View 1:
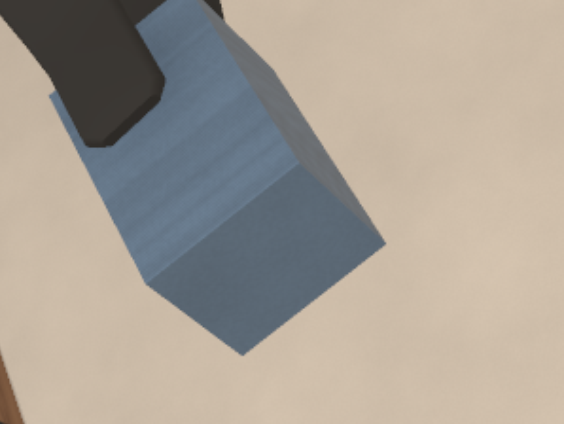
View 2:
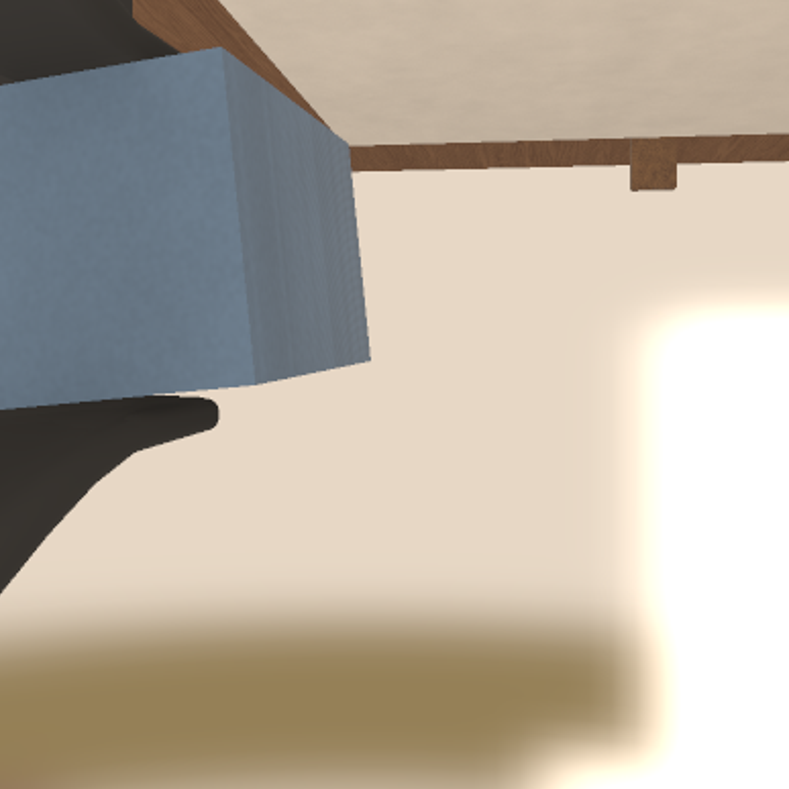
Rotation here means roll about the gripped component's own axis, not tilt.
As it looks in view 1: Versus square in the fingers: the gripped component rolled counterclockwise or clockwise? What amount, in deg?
Clockwise, 6°
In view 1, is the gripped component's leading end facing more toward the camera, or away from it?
Toward
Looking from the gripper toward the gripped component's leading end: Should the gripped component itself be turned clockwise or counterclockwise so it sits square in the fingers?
Clockwise
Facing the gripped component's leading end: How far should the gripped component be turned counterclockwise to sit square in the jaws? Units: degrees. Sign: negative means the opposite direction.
+6
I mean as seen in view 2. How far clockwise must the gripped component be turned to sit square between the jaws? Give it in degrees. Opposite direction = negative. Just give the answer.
+6
